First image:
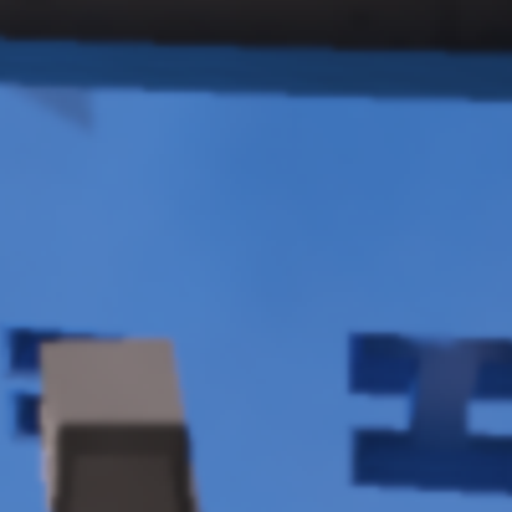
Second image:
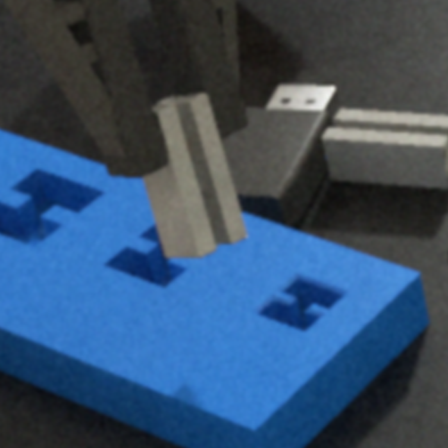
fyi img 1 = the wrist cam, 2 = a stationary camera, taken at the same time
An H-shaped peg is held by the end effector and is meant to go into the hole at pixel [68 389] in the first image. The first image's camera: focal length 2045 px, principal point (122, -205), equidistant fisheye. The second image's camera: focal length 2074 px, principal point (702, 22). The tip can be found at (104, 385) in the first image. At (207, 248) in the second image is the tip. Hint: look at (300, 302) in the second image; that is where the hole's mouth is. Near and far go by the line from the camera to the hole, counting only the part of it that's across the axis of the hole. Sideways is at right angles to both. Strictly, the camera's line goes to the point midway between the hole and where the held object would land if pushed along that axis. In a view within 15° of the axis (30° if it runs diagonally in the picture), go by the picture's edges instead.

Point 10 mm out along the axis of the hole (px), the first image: (30, 445)
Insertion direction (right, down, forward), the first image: [0.28, -0.21, 0.93]
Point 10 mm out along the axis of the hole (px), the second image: (289, 255)
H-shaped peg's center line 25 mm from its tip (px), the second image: (165, 103)
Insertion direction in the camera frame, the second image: [0.08, 0.85, 0.53]
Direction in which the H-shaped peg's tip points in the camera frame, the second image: [0.24, 0.96, 0.14]
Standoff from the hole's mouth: 15 mm
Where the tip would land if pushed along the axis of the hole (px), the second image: (225, 320)
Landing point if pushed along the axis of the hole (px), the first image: (158, 299)
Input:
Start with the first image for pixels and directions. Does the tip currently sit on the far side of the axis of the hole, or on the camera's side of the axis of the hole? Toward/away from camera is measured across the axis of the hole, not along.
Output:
Camera's side
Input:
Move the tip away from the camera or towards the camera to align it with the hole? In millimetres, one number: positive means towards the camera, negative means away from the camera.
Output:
-12
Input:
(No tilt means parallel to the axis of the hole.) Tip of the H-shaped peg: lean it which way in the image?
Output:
Right
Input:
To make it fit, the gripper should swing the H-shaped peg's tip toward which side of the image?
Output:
Right
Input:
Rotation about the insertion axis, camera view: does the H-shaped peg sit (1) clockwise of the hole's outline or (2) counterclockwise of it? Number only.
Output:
1
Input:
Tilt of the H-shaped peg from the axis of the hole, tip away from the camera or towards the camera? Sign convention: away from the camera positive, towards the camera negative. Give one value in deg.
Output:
-1.4
